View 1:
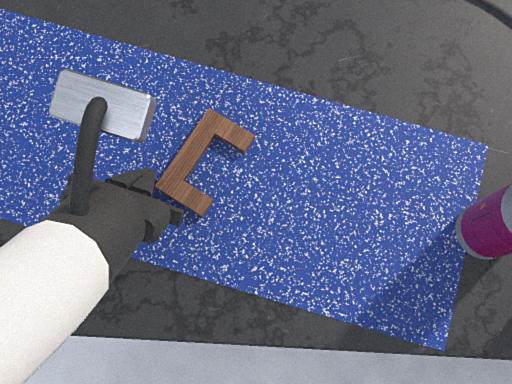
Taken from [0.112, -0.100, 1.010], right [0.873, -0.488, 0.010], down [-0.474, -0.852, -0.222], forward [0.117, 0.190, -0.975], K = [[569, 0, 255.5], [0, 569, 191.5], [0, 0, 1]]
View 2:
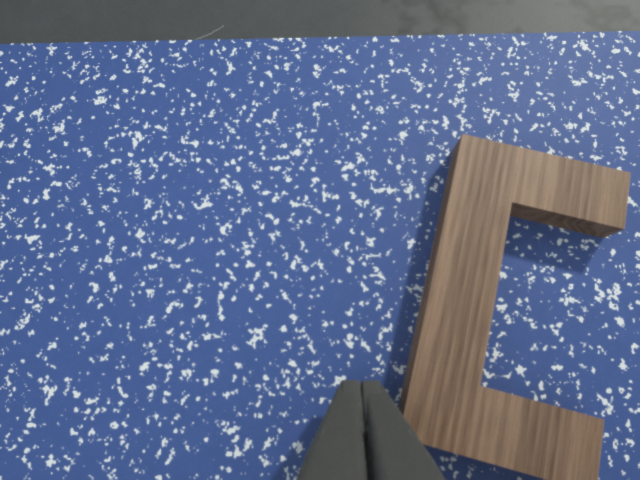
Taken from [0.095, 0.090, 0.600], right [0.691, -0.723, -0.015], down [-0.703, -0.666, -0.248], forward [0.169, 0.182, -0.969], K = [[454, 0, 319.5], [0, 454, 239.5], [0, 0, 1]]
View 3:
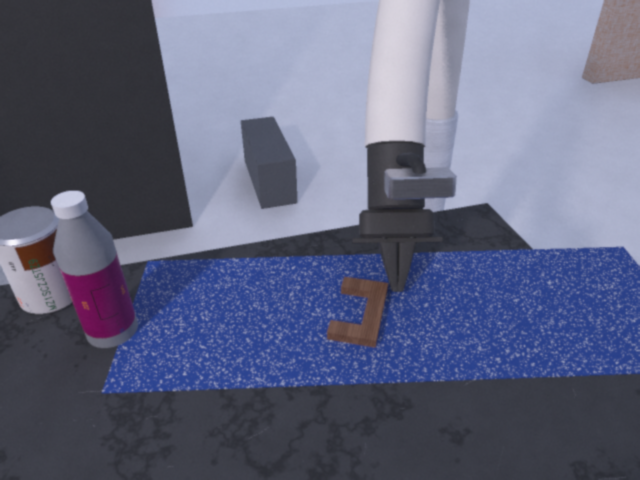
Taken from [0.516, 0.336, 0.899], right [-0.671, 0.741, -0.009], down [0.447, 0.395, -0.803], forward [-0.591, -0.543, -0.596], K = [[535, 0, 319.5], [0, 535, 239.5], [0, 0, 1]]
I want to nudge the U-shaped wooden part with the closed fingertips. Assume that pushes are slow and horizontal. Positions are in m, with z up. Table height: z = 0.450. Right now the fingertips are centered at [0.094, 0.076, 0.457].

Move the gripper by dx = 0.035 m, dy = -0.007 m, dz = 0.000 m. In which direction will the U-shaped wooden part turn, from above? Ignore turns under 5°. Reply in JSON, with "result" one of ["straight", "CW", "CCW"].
{"result": "CCW"}
